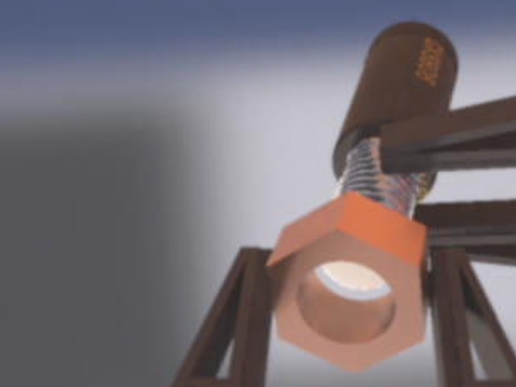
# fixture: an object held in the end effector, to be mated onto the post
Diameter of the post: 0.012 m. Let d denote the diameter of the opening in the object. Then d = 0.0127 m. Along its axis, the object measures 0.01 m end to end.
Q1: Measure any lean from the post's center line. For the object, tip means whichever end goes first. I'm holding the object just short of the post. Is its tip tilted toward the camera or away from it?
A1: Away from the camera.
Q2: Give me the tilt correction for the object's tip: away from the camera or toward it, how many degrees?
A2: Toward the camera, 5.3°
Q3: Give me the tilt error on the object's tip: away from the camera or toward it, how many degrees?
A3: Away from the camera, 5.3°
